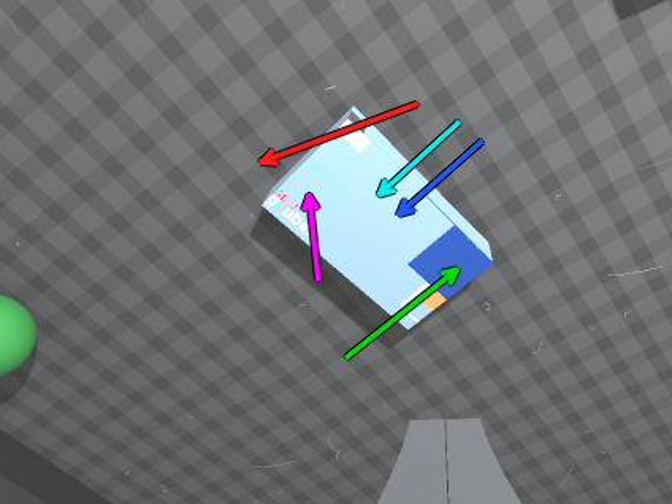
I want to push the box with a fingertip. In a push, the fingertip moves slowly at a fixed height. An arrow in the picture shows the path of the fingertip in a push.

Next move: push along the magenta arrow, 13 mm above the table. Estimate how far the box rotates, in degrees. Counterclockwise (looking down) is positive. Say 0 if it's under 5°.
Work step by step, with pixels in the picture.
The push goes from (318, 279) to (309, 195).
In the picture, it goes mostly up.
The center of mass is at (382, 225).
The push's line passes left of the center of mass.
Pushing up, left of the center of mass, turns it clockwise.
Answer: -23
